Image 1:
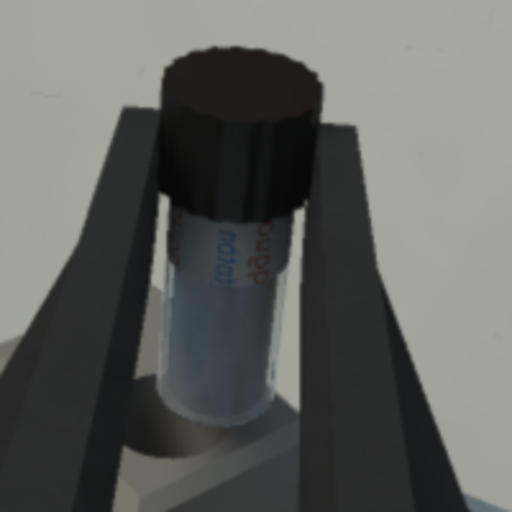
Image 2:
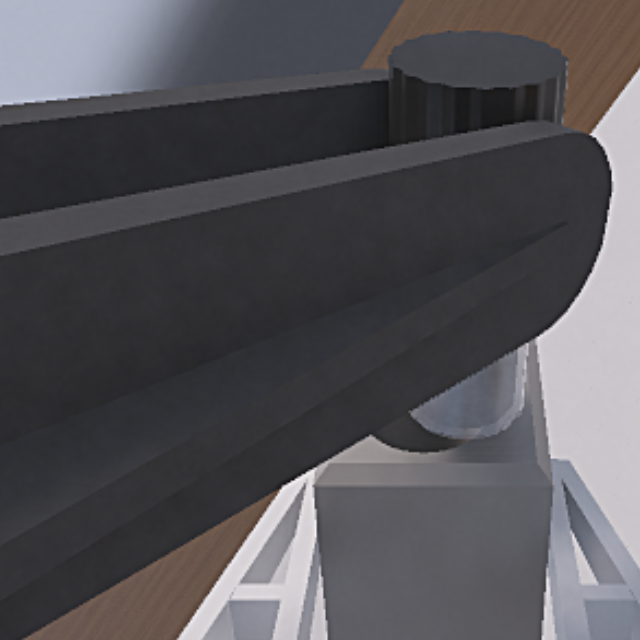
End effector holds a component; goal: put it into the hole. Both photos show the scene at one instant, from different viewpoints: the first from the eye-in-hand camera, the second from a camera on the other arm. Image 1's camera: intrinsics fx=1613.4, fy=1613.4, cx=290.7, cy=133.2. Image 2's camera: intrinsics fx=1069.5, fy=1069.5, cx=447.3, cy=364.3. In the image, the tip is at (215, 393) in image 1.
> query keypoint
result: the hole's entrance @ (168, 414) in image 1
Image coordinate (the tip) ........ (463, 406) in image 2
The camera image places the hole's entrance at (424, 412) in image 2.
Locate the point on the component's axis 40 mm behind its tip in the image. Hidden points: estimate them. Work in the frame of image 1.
(242, 95)
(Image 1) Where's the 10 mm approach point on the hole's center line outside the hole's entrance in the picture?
(172, 348)
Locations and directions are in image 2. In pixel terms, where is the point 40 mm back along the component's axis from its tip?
(477, 73)
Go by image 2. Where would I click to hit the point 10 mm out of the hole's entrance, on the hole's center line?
(423, 344)
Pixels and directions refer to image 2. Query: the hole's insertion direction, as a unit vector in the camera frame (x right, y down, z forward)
[0.00, 0.81, 0.58]
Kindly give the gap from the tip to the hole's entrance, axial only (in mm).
3 mm
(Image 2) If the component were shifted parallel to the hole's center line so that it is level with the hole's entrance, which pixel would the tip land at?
(463, 426)
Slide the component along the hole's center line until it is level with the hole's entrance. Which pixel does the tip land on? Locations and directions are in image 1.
(213, 412)
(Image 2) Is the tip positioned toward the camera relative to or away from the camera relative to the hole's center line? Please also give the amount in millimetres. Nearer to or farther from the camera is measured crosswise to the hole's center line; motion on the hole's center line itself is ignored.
toward, 3 mm
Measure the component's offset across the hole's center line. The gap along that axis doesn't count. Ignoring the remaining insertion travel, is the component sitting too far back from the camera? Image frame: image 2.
No.
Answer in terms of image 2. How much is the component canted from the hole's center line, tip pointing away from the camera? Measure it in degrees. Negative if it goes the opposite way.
-1
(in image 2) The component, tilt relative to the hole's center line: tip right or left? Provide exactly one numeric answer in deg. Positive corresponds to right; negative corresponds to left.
-1
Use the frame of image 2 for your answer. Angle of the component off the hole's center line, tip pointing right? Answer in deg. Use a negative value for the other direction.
-1
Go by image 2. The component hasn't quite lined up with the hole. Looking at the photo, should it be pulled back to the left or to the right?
It should be pulled back to the left.
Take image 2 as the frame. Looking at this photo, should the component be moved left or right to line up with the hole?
It should be moved left.
